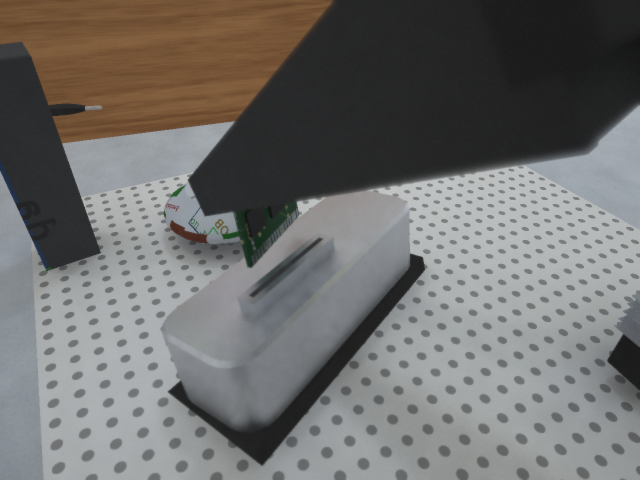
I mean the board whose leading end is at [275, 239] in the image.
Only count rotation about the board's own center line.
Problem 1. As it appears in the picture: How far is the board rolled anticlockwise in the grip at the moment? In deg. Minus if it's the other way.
19
